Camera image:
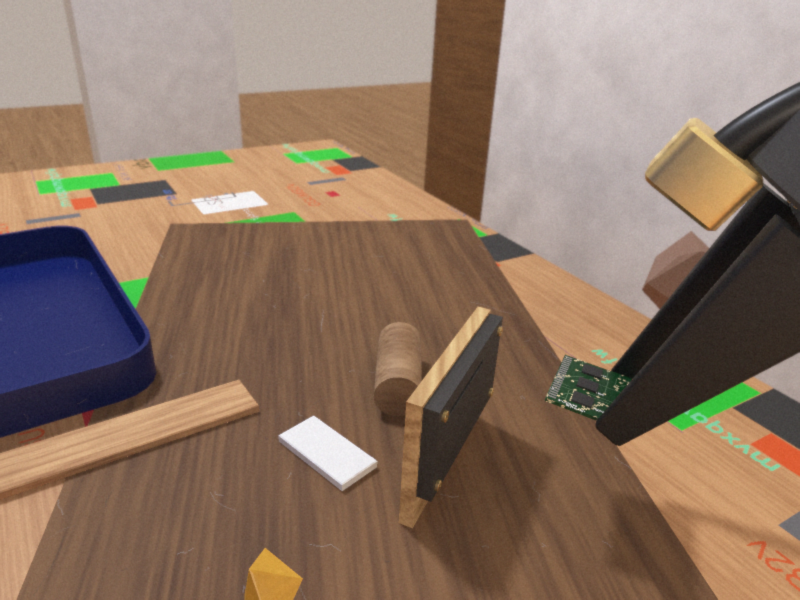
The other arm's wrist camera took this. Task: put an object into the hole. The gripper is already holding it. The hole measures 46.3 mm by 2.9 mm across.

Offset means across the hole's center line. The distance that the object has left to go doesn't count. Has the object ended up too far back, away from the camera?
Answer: Yes
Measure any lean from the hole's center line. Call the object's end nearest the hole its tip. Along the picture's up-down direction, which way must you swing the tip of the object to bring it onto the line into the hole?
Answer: Downward
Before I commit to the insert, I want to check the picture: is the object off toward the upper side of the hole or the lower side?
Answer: It's off toward the upper side in the picture.
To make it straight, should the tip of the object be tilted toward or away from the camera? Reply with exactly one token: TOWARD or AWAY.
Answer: AWAY
